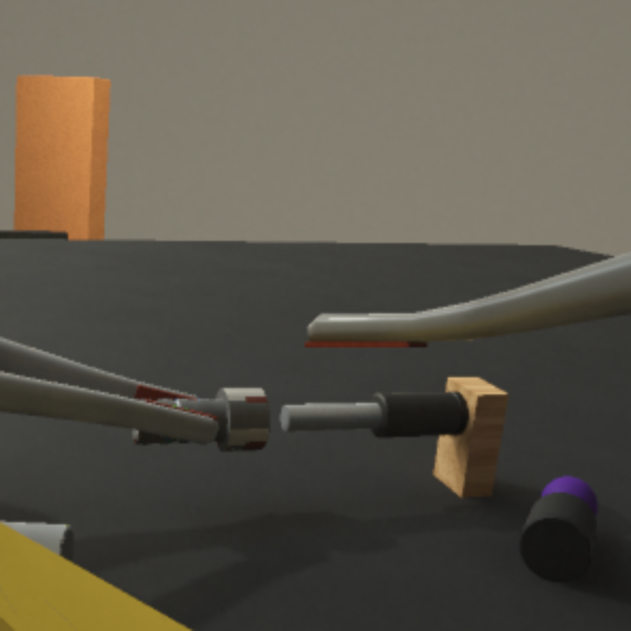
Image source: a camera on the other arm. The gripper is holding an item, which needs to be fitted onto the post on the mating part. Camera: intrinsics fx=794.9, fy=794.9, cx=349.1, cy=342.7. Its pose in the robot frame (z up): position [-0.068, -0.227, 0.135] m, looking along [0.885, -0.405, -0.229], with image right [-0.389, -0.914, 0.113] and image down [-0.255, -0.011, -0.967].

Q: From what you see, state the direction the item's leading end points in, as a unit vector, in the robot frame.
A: [0.00, -1.00, 0.00]
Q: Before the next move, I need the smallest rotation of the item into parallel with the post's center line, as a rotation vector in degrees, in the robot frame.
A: [0, 0, 0]
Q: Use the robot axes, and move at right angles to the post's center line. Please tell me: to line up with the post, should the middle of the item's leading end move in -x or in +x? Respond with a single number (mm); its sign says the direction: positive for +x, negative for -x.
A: 0.0
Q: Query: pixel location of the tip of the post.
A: [284, 418]
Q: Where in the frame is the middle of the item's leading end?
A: [260, 418]
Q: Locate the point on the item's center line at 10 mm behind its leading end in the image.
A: [221, 420]
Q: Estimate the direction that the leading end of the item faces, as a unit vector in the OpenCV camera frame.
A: [0.91, 0.01, 0.41]
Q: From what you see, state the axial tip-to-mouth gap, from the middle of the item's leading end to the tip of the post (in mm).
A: 6.5 mm
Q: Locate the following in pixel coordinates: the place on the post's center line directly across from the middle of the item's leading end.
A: [260, 418]
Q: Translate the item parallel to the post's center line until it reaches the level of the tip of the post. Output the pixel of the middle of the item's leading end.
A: [284, 418]
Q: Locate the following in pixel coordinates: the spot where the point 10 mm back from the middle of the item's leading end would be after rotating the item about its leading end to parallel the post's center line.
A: [221, 420]
